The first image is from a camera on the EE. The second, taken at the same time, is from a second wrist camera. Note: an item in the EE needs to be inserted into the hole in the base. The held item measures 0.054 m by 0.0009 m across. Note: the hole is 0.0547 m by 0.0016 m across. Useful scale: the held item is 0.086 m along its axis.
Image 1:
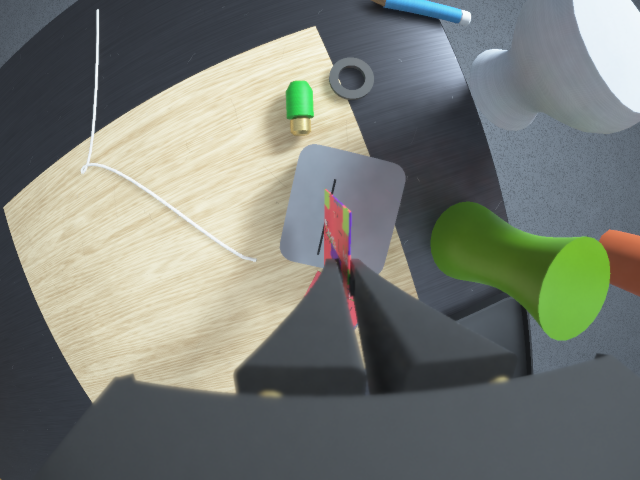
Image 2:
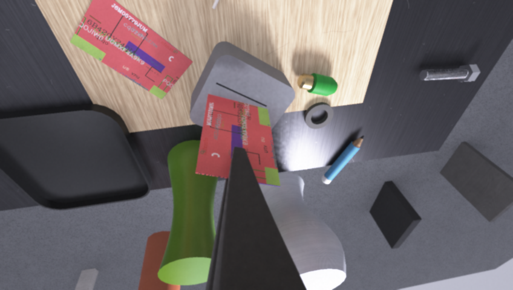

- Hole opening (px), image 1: (326, 217)
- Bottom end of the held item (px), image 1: (324, 230)
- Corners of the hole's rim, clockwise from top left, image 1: (334, 179), (336, 180), (319, 254), (316, 253)
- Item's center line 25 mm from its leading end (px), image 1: (329, 240)
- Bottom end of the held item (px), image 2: (238, 101)
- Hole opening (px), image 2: (242, 95)
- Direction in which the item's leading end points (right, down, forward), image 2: [-0.06, -0.69, 0.72]
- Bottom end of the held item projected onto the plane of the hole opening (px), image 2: (236, 92)
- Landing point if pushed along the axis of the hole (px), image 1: (324, 226)
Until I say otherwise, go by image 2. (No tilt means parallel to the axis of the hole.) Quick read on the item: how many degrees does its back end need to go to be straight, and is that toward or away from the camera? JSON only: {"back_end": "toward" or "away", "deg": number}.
{"back_end": "toward", "deg": 2}
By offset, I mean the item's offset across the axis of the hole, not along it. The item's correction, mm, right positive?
5 mm
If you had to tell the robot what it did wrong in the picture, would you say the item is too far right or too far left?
I'd say it's too far left.
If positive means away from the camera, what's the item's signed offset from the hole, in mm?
-4 mm
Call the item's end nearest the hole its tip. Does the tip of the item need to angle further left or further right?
Further left
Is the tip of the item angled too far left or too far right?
Too far right
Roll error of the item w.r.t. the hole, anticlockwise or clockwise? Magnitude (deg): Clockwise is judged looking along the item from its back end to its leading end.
13° anticlockwise
